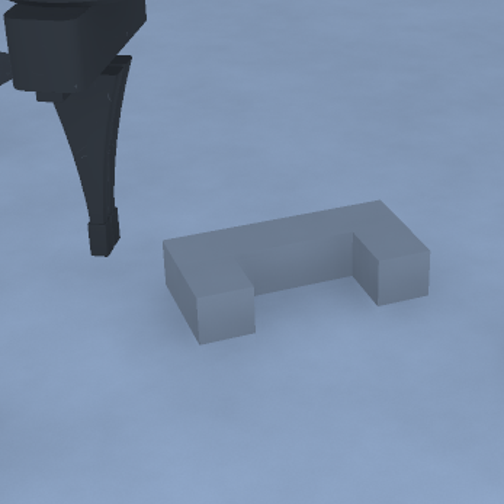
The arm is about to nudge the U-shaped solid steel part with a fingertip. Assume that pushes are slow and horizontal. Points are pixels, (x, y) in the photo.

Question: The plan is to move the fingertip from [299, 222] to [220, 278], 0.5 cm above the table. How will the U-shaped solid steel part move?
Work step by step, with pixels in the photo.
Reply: In the photo, it goes mostly left.
The center of mass is at [291, 262]. Projected to the push's height, it's at [291, 276].
The push's line passes above the center of mass.
Pushing left, above the center of mass, turns it counterclockwise.
Answer: It slides, and turns counterclockwise by about 15° (seen from above).
